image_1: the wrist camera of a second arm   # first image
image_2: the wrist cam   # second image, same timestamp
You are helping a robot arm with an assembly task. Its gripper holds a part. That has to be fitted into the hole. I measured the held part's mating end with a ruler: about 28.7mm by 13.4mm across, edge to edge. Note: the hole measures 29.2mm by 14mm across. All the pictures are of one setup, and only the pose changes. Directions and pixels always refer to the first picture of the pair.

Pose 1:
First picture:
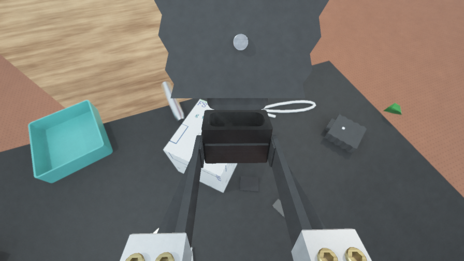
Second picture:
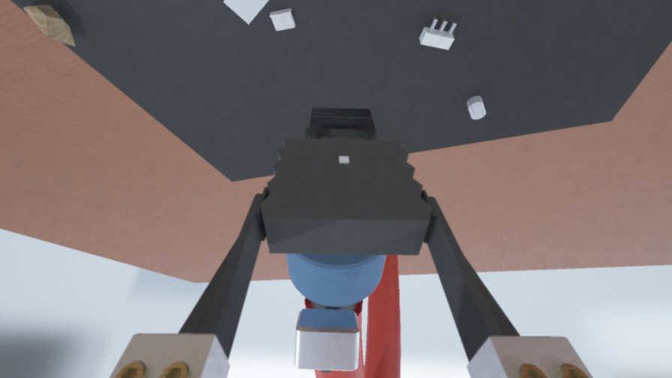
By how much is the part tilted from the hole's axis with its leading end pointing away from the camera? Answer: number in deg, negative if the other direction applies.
0.0
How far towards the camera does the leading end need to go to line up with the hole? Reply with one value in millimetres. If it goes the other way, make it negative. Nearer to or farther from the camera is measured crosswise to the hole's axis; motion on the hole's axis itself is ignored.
0.0
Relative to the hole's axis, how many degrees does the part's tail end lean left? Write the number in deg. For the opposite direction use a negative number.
0.0
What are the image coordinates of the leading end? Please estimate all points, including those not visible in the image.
[236, 103]
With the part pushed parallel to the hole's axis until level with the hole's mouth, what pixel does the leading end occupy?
[236, 118]
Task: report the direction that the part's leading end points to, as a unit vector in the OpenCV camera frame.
[-0.01, 0.81, 0.58]
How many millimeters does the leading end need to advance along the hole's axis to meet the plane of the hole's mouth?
8.9 mm

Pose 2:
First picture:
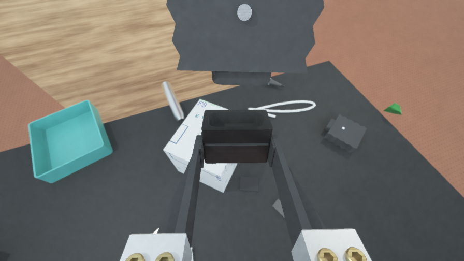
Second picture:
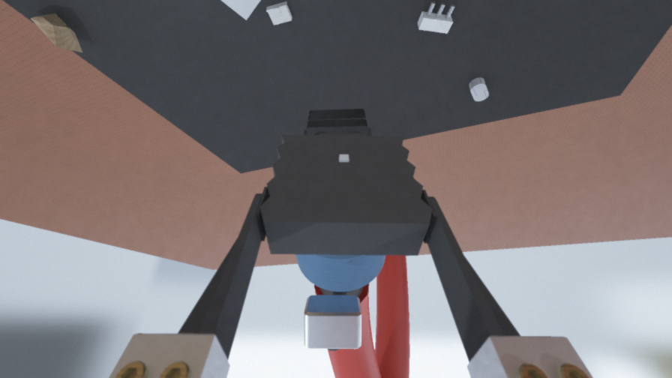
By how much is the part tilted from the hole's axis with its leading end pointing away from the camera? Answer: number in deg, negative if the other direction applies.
0.0
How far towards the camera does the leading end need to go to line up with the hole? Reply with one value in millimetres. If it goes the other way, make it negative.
9.0
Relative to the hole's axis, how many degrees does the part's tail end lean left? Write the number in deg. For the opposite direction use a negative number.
0.0
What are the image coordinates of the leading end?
[240, 80]
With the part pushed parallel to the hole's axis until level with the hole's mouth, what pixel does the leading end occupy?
[239, 110]
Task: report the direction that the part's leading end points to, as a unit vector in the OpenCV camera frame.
[-0.01, 0.81, 0.58]
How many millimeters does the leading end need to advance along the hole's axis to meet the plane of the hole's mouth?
17.4 mm

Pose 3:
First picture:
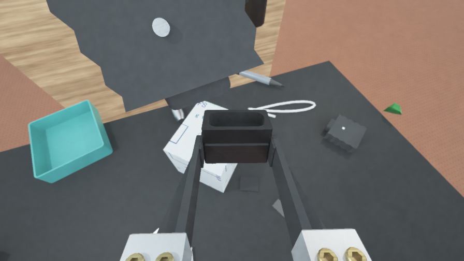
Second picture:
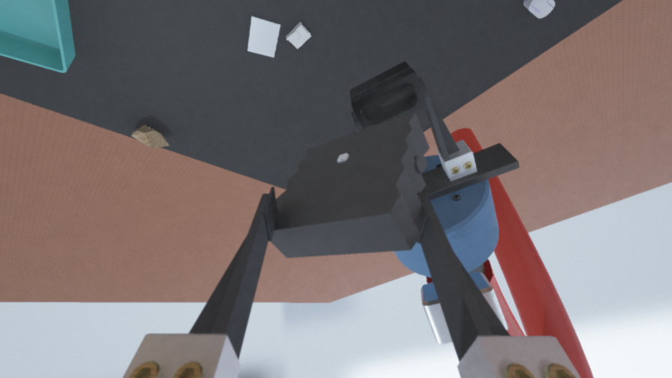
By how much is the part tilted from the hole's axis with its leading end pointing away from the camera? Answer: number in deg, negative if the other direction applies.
-1.6
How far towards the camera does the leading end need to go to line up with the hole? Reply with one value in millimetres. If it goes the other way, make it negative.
-4.6
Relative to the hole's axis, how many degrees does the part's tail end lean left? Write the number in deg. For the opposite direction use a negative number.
18.9
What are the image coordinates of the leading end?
[201, 96]
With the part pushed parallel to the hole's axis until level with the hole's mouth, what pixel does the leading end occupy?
[203, 124]
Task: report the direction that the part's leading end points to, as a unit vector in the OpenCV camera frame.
[0.31, 0.77, 0.55]
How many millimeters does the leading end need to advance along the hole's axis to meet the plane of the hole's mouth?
15.3 mm
